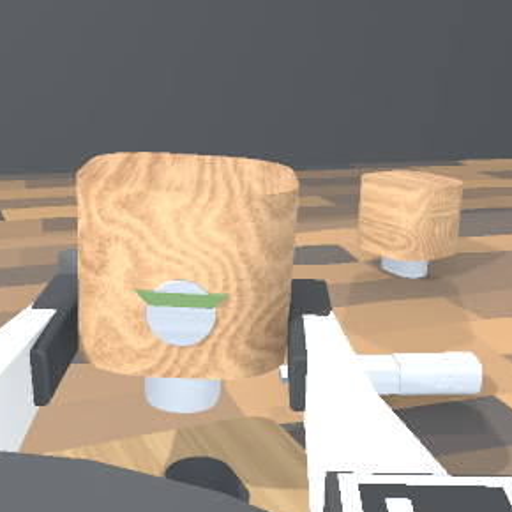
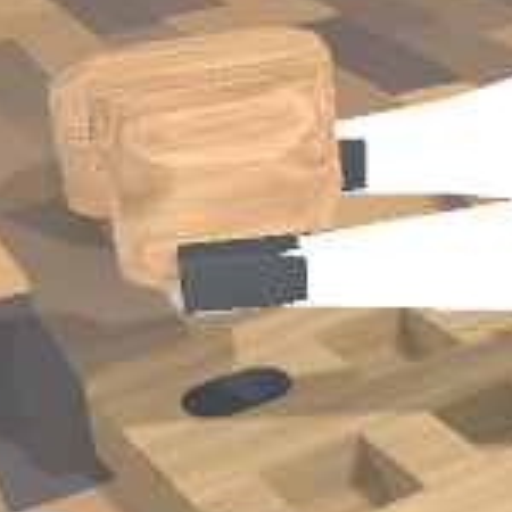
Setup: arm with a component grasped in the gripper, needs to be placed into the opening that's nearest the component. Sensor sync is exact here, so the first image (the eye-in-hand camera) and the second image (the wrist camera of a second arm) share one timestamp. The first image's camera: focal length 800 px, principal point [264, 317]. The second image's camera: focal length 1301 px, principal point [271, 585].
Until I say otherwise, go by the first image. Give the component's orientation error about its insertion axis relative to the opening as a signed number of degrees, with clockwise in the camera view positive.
22°
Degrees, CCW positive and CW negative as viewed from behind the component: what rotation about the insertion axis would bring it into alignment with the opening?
22°
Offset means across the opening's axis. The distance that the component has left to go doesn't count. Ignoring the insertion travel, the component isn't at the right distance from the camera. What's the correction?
Move it farther from the camera.
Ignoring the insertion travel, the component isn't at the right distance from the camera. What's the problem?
It's too close to the camera.
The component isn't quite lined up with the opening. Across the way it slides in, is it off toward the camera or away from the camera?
toward
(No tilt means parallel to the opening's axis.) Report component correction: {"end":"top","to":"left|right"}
{"end":"top","to":"left"}
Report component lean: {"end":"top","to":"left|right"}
{"end":"top","to":"right"}
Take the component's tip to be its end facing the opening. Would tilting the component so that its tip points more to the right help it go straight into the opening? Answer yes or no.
yes
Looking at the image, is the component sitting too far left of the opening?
Yes
